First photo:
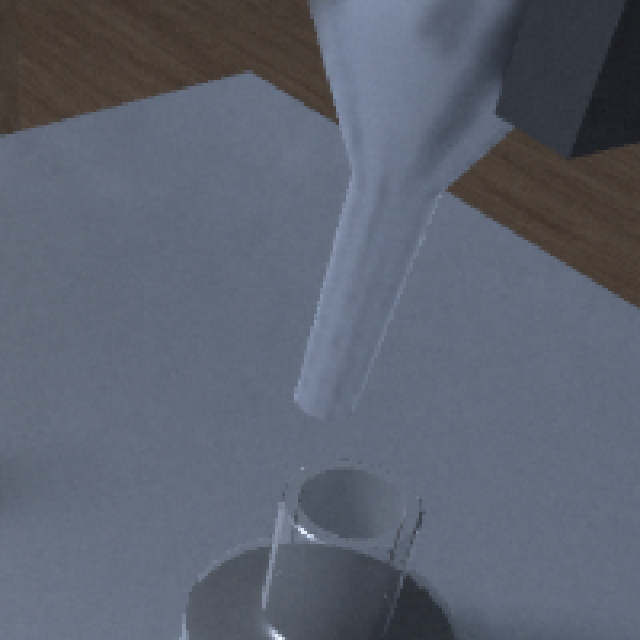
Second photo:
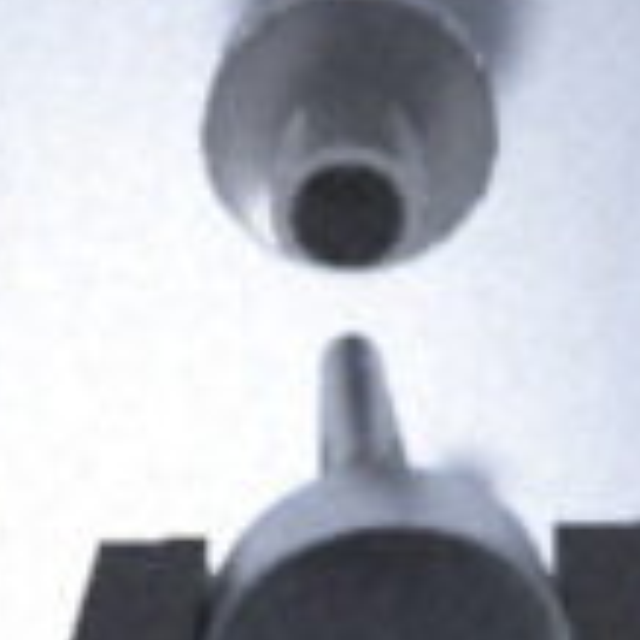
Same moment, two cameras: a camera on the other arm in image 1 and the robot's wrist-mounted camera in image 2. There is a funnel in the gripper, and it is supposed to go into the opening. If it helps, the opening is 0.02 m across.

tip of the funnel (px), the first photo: (325, 400)
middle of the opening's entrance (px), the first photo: (352, 502)
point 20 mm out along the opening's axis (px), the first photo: (374, 416)
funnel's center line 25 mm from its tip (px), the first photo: (368, 267)
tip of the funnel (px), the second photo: (350, 361)
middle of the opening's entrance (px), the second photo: (347, 217)
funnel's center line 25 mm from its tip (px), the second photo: (360, 443)
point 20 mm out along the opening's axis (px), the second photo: (346, 270)
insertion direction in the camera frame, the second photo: [0.02, -0.46, 0.89]
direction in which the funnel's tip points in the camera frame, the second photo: [-0.04, -0.39, 0.92]
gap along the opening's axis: 27.3 mm
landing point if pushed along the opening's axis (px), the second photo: (351, 281)
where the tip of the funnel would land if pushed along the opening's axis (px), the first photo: (299, 521)
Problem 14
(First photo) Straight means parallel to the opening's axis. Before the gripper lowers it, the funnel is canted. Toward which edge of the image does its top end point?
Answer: Right
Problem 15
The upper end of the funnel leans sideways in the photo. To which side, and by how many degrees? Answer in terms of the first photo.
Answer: Right, 5°
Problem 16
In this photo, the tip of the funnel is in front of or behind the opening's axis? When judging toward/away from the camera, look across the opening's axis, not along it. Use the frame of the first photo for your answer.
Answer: in front
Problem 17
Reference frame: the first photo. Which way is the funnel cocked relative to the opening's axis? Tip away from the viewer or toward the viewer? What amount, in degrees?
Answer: 0°
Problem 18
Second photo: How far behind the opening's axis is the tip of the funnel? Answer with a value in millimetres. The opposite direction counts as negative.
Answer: 12.0
